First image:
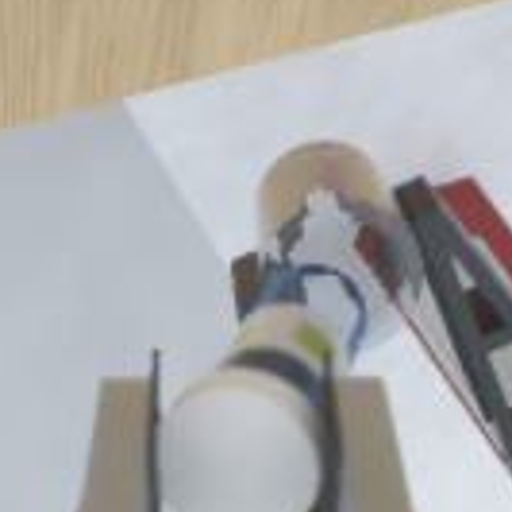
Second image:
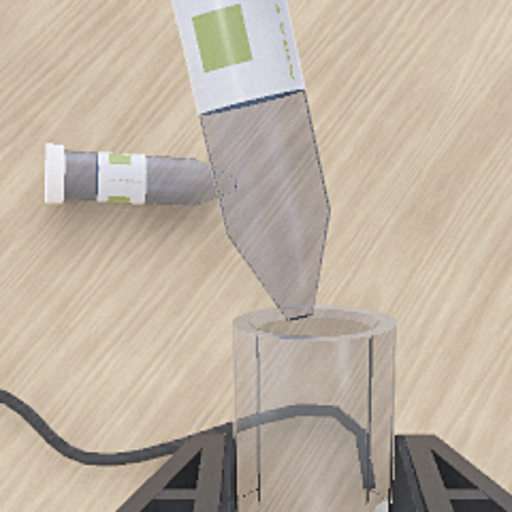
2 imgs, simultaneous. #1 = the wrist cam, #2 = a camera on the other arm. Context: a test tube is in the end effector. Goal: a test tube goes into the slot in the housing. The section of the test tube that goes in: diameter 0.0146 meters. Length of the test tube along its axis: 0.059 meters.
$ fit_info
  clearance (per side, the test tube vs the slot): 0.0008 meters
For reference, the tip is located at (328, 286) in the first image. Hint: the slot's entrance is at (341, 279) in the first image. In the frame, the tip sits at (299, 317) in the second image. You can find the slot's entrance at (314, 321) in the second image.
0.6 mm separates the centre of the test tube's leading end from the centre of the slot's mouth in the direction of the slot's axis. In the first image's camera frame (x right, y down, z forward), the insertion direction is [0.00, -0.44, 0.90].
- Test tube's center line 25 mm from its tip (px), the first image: (296, 349)
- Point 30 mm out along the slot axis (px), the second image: (316, 94)
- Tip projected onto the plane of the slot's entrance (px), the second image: (299, 321)
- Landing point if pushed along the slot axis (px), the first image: (328, 285)
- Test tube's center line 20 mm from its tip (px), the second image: (267, 172)

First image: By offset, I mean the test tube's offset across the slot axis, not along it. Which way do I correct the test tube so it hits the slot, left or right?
right
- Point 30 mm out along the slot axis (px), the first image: (363, 356)

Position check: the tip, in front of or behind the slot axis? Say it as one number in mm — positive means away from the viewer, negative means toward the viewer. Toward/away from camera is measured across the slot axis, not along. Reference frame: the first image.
0.3

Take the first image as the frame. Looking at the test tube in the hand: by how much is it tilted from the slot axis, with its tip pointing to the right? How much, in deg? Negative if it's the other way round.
13

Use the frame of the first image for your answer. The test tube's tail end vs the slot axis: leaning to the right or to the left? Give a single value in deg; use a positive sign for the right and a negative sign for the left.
-13

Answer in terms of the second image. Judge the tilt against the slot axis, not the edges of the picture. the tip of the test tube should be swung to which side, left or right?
left

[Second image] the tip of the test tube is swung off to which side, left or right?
right

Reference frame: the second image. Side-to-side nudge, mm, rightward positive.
2.0 mm

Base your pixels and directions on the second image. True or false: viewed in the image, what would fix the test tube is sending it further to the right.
True

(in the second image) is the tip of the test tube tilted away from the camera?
no

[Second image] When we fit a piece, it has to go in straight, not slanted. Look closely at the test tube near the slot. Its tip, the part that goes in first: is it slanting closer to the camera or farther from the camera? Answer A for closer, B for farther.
A
